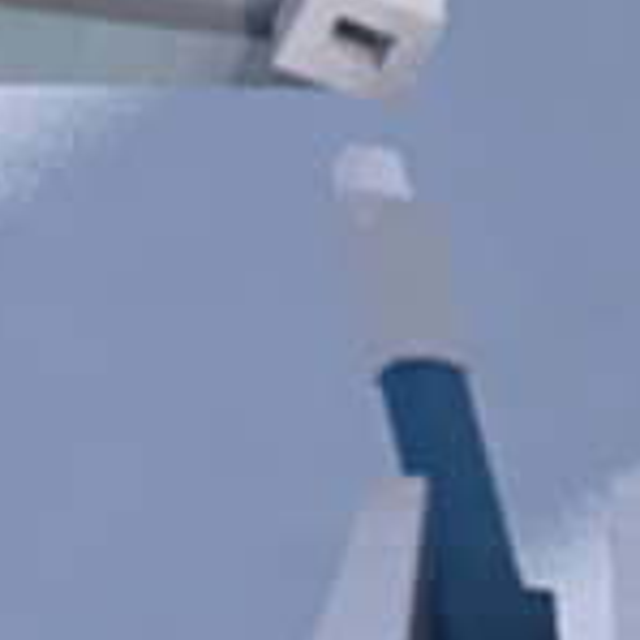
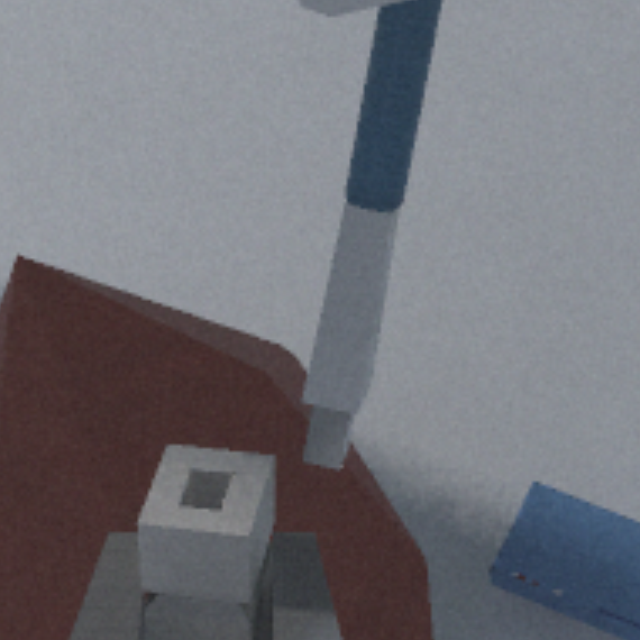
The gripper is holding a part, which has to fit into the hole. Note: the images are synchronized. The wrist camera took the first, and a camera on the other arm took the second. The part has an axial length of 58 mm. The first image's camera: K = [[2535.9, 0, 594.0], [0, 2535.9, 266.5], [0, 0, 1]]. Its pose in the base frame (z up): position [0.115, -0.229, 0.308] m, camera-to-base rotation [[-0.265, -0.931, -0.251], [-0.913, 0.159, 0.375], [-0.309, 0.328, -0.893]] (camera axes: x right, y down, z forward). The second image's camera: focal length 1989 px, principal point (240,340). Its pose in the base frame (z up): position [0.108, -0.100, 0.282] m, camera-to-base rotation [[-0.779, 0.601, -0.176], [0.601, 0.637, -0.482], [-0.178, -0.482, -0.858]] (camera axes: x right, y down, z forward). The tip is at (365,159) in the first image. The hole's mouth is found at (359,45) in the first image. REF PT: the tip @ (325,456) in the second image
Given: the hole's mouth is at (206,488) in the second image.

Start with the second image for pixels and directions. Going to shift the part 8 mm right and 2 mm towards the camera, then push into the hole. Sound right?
No. That move goes the wrong way. Swing the part's back end 10.1 degrees left and 14.2 degrees towards the camera, pivoting on its tip. Shift the part 8 mm left and 2 mm towards the camera. Then slide it straight in.

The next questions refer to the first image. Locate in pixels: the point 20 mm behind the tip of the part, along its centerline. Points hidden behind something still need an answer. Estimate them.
(429,404)

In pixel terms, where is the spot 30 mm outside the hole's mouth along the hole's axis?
(356,345)

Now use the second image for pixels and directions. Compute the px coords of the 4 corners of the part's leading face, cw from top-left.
(311,441), (347,449), (339,470), (302,462)

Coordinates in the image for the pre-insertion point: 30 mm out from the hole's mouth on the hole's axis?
(191,75)

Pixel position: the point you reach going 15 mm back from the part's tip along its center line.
(365,241)

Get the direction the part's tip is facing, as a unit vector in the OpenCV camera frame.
[-0.16, 0.93, 0.34]

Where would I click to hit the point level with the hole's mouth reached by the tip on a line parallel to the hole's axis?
(325,465)

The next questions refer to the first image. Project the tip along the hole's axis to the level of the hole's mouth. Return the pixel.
(365,152)
